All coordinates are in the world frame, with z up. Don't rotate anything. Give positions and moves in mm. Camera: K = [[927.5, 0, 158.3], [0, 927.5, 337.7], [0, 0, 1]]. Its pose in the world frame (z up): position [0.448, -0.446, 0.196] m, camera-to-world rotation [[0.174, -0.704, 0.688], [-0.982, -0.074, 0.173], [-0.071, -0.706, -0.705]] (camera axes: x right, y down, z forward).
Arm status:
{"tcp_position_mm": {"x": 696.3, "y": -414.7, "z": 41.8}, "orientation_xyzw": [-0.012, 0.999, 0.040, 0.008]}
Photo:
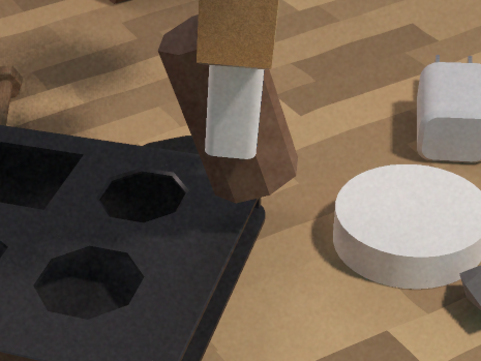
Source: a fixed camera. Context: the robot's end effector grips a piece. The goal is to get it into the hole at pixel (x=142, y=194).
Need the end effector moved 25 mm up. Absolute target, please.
{"x": 696.3, "y": -414.7, "z": 66.8}
